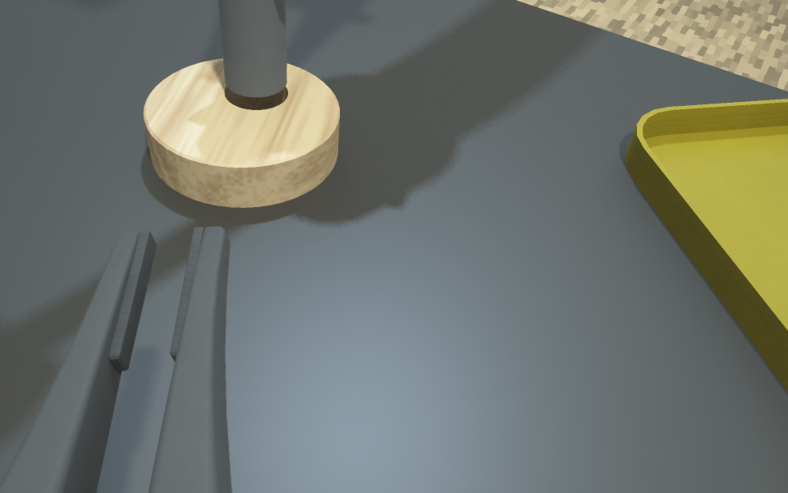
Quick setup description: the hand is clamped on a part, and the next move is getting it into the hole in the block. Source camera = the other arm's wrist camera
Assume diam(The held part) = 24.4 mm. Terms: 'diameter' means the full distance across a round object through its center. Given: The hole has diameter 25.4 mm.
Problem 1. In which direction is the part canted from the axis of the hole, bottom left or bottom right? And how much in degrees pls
0 deg
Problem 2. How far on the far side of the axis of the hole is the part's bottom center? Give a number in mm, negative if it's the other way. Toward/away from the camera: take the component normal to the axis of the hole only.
0.1
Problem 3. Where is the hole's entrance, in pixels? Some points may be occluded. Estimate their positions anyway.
(256, 92)
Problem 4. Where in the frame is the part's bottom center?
(256, 80)
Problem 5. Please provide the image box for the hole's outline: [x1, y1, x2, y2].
[224, 75, 287, 110]
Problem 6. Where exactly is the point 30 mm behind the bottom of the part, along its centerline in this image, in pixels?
(252, 9)
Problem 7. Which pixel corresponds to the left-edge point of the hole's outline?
(224, 92)
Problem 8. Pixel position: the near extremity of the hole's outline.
(257, 110)
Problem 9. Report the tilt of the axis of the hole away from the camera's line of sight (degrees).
57 deg
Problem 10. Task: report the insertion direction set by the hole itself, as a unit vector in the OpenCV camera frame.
[-0.09, 0.71, 0.69]
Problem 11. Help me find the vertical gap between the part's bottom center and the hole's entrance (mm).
5.4 mm
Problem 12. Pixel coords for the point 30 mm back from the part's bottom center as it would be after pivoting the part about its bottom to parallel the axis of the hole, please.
(253, 9)
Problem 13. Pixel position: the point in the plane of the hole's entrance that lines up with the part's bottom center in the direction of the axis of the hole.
(256, 92)
